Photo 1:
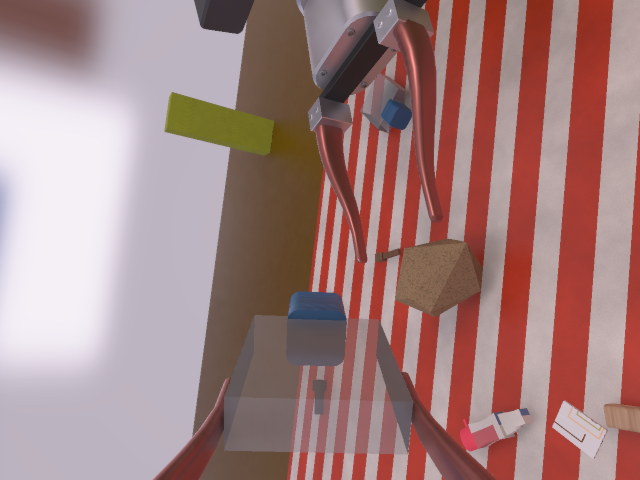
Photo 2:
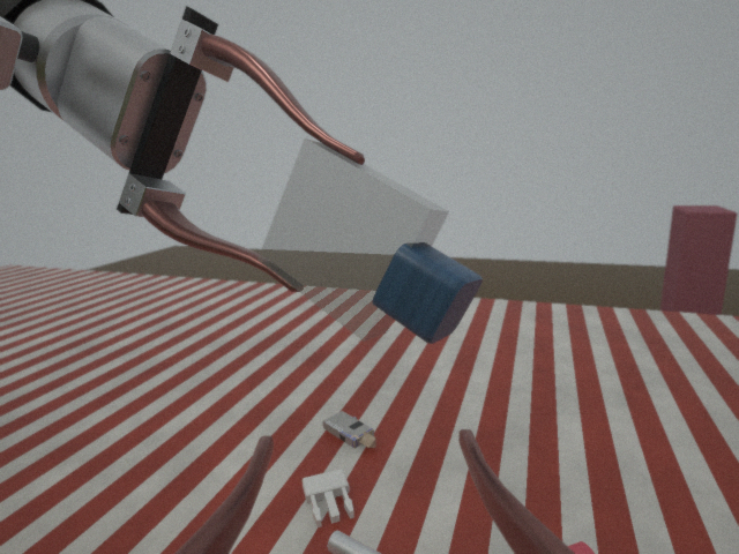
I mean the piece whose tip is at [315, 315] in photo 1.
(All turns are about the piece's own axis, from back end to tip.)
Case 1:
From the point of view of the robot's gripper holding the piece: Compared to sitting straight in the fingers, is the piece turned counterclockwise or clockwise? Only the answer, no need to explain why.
clockwise

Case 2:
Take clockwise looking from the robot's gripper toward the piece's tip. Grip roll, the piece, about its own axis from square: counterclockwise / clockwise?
clockwise

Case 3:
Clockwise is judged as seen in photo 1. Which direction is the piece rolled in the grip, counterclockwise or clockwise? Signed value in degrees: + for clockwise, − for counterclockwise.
4
